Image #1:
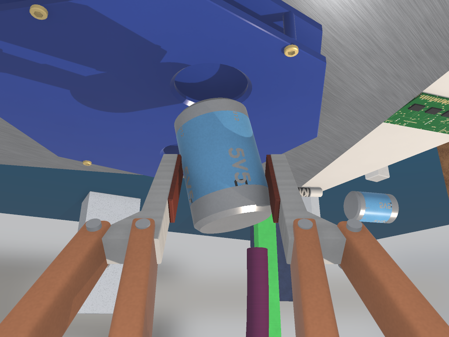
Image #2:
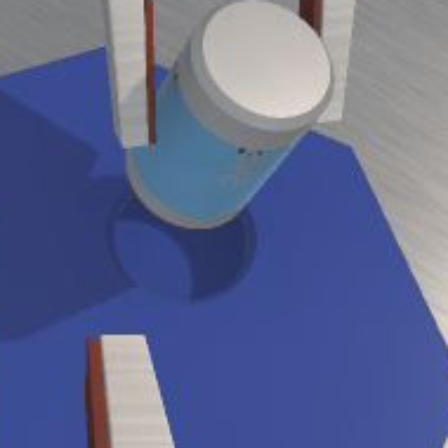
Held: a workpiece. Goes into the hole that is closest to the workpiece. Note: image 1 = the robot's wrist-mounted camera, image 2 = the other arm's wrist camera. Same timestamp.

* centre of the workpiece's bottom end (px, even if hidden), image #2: (186, 173)
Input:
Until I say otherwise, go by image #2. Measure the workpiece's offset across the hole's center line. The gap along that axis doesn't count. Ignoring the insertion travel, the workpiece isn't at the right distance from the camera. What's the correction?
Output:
Bring it closer to the camera.
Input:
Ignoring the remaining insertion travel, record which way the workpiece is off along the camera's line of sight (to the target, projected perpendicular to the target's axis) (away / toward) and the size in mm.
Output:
Away, 7.2 mm
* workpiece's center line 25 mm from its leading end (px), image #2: (222, 120)
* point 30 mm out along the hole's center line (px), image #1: (210, 144)
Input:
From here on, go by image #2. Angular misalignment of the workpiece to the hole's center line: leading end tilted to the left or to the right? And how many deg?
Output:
12° left
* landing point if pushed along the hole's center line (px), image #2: (176, 208)
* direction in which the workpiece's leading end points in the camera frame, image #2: [-0.23, 0.33, 0.92]
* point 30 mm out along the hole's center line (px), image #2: (197, 181)
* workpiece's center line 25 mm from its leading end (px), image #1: (221, 166)
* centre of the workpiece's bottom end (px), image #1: (210, 116)
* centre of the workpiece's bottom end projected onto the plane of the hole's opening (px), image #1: (210, 79)
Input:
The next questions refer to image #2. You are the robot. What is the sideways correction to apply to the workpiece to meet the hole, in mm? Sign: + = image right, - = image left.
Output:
+3.3 mm
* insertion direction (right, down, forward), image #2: [-0.01, 0.32, 0.95]
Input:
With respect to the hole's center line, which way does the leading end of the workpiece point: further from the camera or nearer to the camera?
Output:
nearer
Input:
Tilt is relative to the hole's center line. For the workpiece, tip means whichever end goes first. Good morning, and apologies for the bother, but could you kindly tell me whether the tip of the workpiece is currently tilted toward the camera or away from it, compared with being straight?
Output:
Toward
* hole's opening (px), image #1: (211, 88)
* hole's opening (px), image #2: (181, 235)
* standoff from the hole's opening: 19.7 mm
